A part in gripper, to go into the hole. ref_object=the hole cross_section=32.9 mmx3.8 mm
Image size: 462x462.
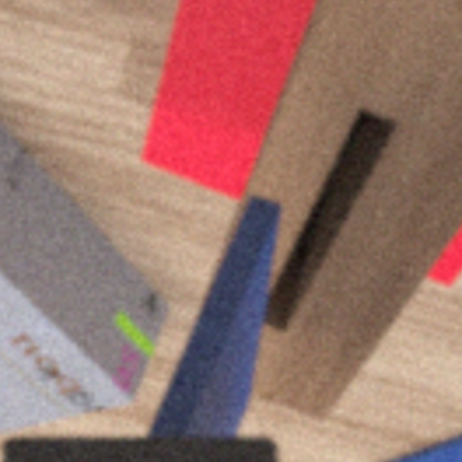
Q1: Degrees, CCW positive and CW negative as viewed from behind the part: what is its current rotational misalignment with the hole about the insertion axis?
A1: 11°
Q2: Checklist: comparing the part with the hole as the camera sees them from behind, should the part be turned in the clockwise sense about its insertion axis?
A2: Yes
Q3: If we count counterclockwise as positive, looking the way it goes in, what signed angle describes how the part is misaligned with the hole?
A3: 11°
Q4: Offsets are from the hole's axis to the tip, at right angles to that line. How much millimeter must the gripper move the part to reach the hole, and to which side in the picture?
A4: 4 mm to the right
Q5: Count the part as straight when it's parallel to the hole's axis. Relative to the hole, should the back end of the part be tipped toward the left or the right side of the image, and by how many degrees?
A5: Toward the right side, 3 degrees
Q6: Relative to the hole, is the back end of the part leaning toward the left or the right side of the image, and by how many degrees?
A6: Toward the left side, 3 degrees
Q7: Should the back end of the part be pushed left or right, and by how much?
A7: Right, 3°
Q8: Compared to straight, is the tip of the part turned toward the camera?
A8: Yes
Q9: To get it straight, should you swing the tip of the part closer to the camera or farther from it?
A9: farther
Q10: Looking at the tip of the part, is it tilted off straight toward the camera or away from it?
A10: Toward
